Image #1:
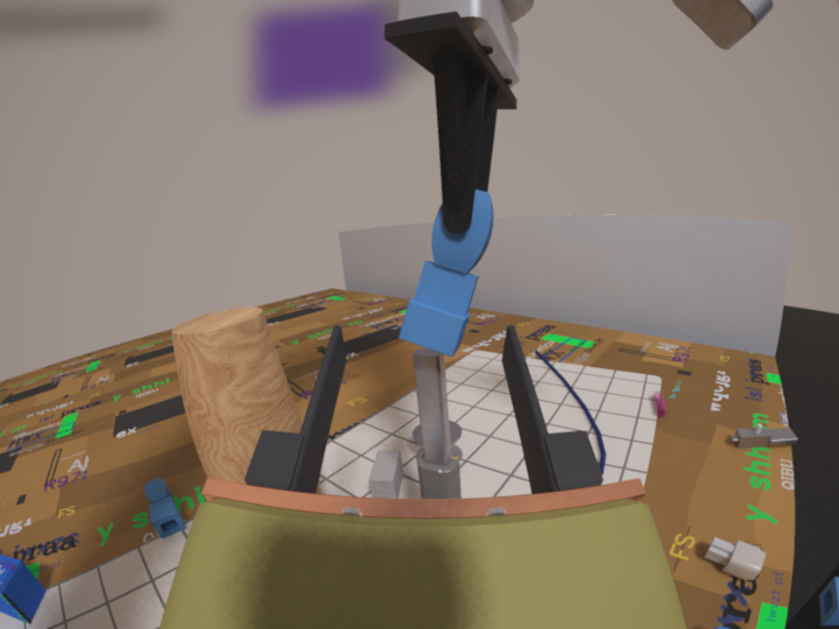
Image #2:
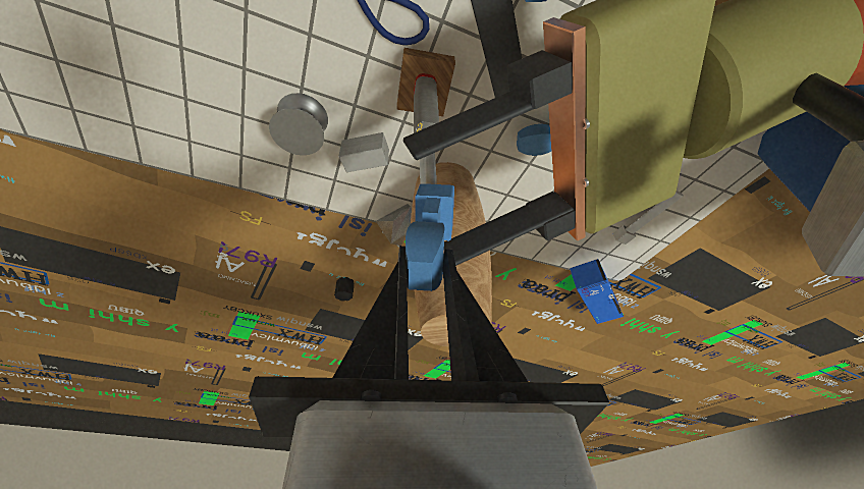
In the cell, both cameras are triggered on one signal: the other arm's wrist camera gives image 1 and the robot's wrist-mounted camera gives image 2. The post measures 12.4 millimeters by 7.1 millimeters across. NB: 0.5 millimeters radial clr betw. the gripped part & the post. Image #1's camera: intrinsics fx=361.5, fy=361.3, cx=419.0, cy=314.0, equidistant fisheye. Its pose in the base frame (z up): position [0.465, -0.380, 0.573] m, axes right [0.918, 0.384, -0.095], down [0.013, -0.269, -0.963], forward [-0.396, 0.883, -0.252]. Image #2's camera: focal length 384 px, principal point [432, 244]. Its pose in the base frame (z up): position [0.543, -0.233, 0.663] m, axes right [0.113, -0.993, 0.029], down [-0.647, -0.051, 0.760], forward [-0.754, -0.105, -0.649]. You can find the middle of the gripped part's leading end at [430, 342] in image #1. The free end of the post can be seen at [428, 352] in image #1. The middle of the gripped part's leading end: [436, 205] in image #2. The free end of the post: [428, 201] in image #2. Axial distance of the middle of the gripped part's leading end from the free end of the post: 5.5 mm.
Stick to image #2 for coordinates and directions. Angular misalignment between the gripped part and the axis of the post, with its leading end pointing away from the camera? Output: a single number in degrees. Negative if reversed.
20

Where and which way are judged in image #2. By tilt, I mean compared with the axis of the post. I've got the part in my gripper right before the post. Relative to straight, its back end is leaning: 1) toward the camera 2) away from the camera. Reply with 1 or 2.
1

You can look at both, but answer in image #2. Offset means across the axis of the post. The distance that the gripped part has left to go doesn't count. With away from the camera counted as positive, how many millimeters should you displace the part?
2 mm

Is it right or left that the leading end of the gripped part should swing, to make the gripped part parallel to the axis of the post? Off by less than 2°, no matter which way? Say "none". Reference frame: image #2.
Left

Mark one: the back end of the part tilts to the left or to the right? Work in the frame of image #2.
left

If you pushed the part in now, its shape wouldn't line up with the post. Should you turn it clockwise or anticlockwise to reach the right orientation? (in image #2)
Turn it clockwise.

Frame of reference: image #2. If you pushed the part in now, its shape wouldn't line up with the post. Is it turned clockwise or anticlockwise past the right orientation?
It's turned anticlockwise past it.

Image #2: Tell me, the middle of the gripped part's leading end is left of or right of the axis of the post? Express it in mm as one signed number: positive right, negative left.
4

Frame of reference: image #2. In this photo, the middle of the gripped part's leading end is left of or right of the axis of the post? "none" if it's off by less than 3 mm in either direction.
Right

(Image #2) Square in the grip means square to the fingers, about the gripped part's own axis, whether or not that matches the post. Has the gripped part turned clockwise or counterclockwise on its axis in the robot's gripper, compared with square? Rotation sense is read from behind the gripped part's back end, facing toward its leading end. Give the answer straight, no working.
Counterclockwise

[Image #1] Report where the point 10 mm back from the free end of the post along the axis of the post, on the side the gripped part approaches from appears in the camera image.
[425, 329]

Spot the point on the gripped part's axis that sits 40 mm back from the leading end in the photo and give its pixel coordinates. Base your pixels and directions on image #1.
[458, 245]

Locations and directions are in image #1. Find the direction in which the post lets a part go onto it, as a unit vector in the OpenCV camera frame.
[0.09, 0.96, 0.25]

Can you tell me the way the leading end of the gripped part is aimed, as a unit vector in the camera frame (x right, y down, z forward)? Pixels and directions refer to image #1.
[-0.27, 0.94, 0.21]

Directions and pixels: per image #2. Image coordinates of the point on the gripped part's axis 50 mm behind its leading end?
[424, 258]

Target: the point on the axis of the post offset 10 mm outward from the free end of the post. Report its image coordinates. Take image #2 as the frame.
[429, 215]

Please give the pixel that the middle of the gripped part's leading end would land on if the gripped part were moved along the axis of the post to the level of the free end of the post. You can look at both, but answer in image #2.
[436, 197]

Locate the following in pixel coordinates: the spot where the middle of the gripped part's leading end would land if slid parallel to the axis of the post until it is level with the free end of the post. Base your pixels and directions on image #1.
[431, 355]
